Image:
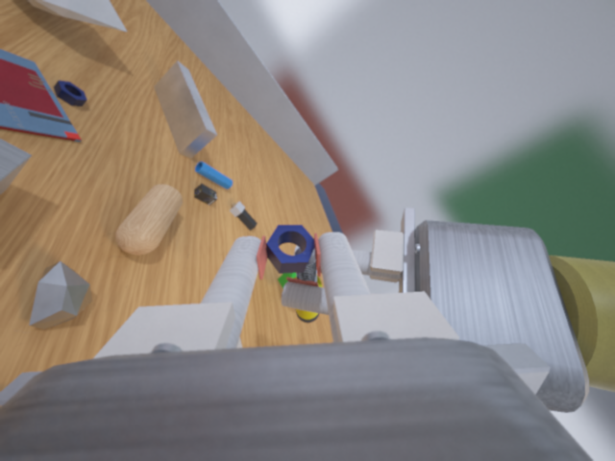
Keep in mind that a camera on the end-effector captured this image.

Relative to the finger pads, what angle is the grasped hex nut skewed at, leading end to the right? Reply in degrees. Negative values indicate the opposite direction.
-12
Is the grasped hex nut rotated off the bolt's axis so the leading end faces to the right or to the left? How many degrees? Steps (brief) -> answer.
Leading end at (289, 254)
10 mm back along its center line: (292, 242)
If it were straight, that would be at (287, 243)
The difference has a component of 4.8 px to the right
At about 2.32 px/mm, that's 4.8 / 2.32 = 2.1 mm
Its back end leans asin(2.1 / 10) = 12° that way, so its leading end points to the left
Answer: 12 degrees left
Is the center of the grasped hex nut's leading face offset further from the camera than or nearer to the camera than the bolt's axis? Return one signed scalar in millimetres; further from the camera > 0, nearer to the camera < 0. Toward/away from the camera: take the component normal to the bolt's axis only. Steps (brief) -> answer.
Leading end at (289, 254), bolt at (305, 255)
Gap along the axis ≈ 6.8 mm
Pushed straight on, it lands at (290, 261)
Its miss has a component of 4.5 px nearer to the camera
Scale that way ≈ 1.79 px/mm
Offset = 4.5 / 1.79 = 2.5 mm
Answer: -2.5
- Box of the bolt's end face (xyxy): [294, 245, 317, 265]
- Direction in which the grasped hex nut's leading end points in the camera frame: [-0.19, 0.58, 0.79]
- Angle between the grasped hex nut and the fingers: 61 degrees
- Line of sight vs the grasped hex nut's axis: 31 degrees
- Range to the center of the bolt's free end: 11.6 cm
